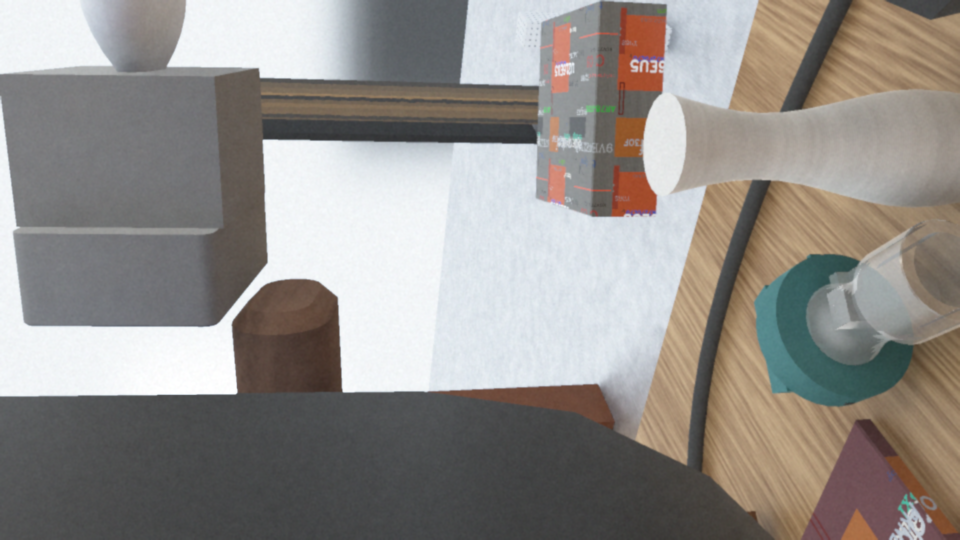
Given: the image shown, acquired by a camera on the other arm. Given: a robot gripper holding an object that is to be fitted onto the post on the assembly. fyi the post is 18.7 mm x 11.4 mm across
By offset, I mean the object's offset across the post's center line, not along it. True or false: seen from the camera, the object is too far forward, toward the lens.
False
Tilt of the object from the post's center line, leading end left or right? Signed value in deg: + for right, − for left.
-1
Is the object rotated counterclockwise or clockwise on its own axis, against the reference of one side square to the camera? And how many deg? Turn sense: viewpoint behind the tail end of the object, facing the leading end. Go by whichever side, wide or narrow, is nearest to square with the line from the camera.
19° clockwise
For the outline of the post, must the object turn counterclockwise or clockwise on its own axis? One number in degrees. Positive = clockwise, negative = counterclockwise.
0
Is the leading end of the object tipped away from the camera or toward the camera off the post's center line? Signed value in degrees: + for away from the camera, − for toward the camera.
0
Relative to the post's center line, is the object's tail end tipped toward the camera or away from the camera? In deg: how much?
0°
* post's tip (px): (286, 294)
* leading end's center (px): (160, 290)
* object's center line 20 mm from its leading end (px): (146, 124)
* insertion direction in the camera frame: [0.01, 0.97, 0.25]
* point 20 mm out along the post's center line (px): (275, 127)
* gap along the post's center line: 0.4 mm
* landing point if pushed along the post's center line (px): (160, 293)
